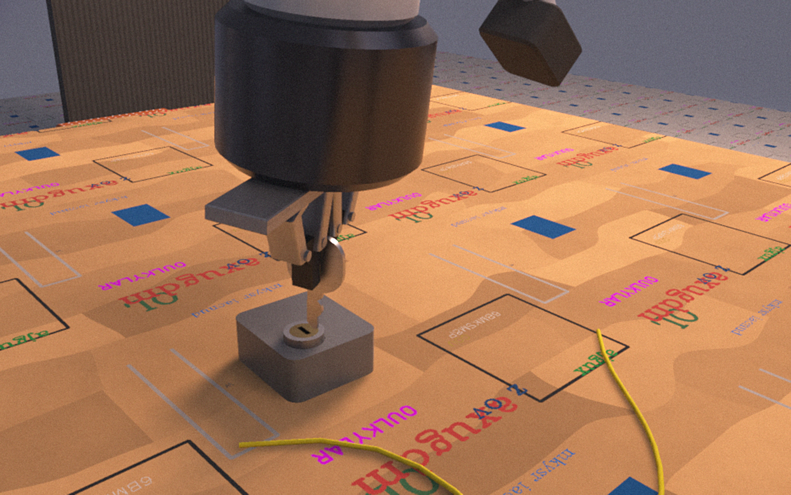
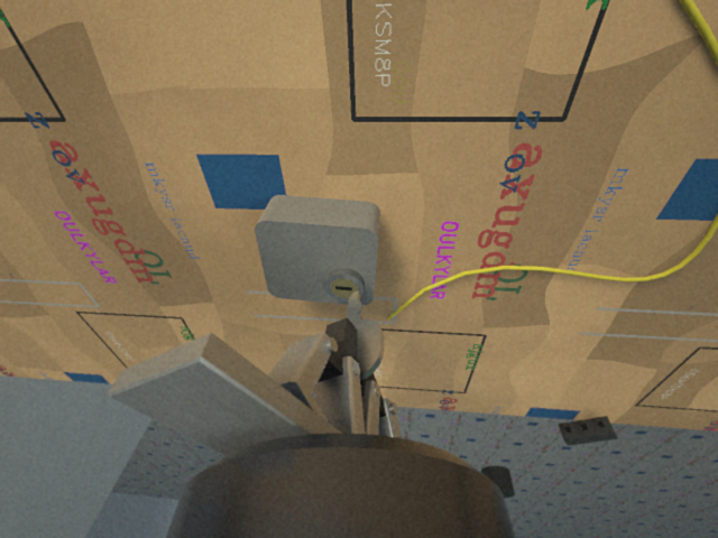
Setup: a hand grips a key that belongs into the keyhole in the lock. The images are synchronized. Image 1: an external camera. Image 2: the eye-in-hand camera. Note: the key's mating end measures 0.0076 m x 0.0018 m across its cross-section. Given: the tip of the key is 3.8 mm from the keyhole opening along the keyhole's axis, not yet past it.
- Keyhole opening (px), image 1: [303, 330]
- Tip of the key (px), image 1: [315, 327]
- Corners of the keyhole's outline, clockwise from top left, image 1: [296, 327], [301, 326], [311, 333], [306, 334]
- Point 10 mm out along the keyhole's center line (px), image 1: [303, 311]
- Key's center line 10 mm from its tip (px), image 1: [315, 308]
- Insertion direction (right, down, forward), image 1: [-0.02, 0.92, 0.39]
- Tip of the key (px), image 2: [357, 292]
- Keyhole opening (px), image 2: [344, 288]
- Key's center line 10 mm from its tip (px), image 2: [355, 308]
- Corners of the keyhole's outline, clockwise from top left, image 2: [335, 285], [352, 287], [352, 291], [335, 289]
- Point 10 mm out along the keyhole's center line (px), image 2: [341, 303]
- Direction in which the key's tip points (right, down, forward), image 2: [0.06, -0.65, 0.76]
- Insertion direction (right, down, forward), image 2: [0.09, -0.66, 0.74]
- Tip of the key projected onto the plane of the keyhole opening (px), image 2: [357, 286]
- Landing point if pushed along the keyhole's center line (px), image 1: [315, 334]
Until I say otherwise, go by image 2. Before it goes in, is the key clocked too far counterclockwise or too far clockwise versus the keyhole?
counterclockwise
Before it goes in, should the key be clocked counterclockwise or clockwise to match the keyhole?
clockwise
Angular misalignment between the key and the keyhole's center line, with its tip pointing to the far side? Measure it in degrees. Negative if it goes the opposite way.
1
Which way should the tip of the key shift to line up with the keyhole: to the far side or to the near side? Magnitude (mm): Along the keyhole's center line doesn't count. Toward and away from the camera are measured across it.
3 mm to the far side
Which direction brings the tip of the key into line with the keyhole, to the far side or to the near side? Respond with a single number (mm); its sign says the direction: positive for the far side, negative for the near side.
3
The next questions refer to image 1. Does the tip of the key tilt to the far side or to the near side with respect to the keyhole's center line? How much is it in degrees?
1 deg to the far side
